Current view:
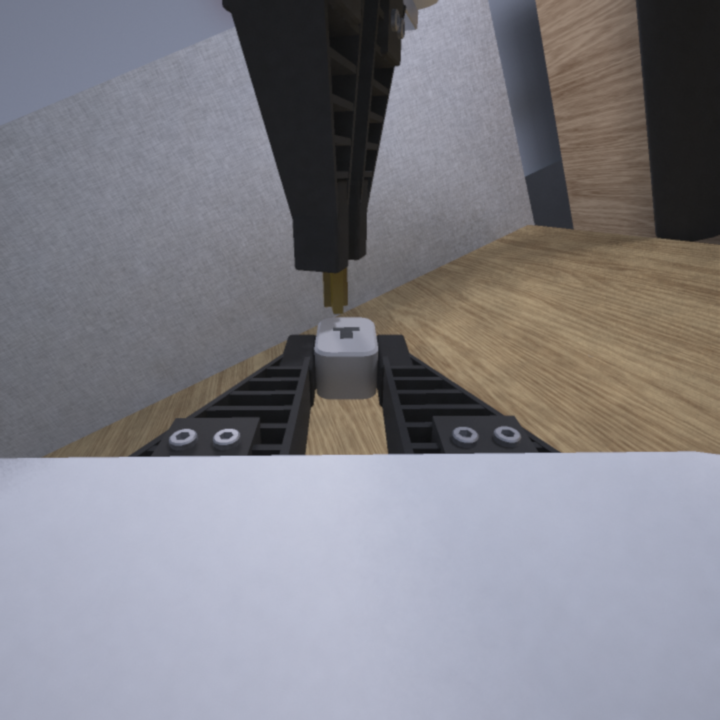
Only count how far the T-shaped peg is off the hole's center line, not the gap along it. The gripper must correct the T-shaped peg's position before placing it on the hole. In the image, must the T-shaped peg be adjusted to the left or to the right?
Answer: To the right
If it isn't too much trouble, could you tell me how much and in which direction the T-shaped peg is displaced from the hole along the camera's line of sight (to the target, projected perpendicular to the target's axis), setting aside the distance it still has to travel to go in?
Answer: 8.7 mm away from the camera
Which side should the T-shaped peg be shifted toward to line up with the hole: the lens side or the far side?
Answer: the lens side
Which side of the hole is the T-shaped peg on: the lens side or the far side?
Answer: the far side
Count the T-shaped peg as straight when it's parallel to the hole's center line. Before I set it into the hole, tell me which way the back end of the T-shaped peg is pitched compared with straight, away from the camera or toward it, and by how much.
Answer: Toward the camera by 5°
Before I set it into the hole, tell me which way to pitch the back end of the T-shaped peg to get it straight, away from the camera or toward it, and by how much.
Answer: Away from the camera by 5°
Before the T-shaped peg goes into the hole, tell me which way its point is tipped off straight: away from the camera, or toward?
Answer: Away
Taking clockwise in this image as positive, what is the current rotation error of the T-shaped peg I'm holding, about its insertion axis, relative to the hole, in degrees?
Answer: -9°
